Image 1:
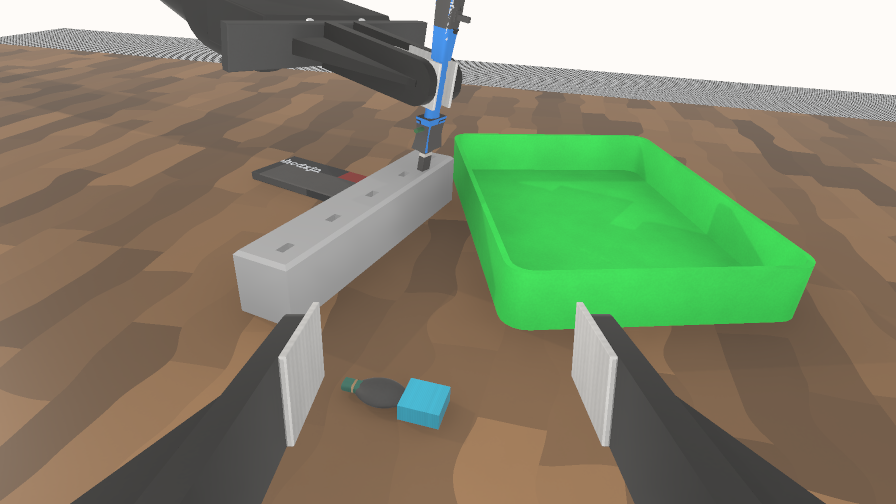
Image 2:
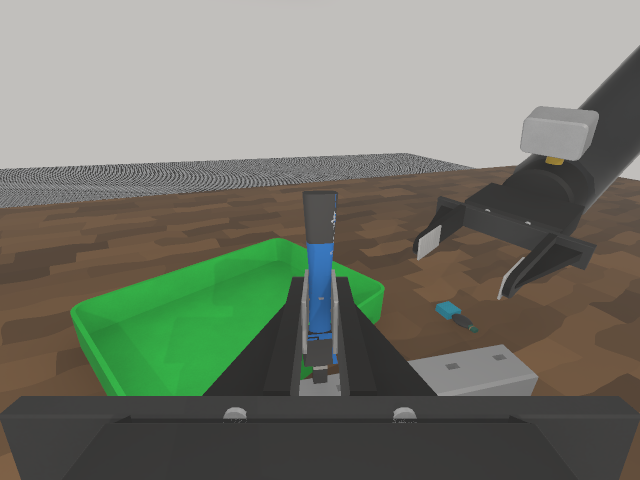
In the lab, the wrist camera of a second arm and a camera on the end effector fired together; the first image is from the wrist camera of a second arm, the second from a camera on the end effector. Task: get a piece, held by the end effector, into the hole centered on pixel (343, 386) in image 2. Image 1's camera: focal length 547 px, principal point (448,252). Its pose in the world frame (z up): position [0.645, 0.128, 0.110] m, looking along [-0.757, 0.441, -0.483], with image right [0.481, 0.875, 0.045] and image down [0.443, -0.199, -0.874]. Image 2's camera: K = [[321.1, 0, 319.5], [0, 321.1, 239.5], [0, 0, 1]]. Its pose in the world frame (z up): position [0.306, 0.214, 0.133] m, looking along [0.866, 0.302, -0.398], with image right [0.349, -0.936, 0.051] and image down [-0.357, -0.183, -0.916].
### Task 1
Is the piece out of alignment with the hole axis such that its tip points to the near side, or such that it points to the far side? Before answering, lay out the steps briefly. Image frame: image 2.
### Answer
If it were straight, the piece would be seen about 43° from end-on
It's seen about 50° from end-on
Its top leans 50 - 43 = 7° to the far side, so its tip points to the near side
Answer: Near side

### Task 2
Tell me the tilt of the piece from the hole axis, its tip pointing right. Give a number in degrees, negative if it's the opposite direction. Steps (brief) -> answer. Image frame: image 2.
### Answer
Tip at (320,380)
50 mm back along its center line: (320,282)
If it were straight, that would be at (326,289)
The difference has a component of 7.7 px left
At about 2.41 px/mm, that's 7.7 / 2.41 = 3.2 mm
Its top leans asin(3.2 / 50) = 4° that way, so its tip points right
Answer: 4

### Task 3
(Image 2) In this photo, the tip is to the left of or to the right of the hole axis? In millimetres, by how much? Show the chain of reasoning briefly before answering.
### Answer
Tip at (320,380), hole at (343,386)
Gap along the axis ≈ 0.4 mm
Pushed straight in, it lands at (319,381)
Its miss has a component of 24.4 px left
Scale that way ≈ 2.16 px/mm
Offset = 24.4 / 2.16 = 11.3 mm
Answer: Left, 11.3 mm

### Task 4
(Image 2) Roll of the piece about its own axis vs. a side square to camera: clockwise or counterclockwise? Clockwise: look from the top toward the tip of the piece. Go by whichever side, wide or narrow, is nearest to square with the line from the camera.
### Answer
Counterclockwise

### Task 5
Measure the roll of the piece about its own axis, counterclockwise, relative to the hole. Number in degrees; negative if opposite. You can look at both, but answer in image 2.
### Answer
-6

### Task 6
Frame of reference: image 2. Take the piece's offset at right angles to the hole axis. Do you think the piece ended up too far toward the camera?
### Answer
No

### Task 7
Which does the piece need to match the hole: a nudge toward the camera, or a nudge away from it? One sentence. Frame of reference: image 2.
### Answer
It needs a nudge toward the camera.

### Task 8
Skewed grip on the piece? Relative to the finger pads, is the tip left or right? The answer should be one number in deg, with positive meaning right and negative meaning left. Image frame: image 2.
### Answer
0
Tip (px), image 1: (423,169)
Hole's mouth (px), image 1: (404,173)
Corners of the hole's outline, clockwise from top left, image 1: (397,175), (404,171), (410,172), (403,176)
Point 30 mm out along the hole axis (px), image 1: (404,113)
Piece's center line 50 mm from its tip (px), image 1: (439,68)
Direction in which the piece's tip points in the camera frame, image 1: [-0.17, 0.84, 0.51]
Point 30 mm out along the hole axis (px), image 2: (349,335)
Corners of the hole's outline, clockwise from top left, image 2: (335,385), (349,382), (352,388), (338,391)
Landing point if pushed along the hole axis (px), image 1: (423,169)

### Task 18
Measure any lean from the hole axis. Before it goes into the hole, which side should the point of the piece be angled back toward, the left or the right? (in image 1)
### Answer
It should be angled back toward the right.

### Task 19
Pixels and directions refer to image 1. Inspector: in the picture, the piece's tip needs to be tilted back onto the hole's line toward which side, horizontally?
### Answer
Right
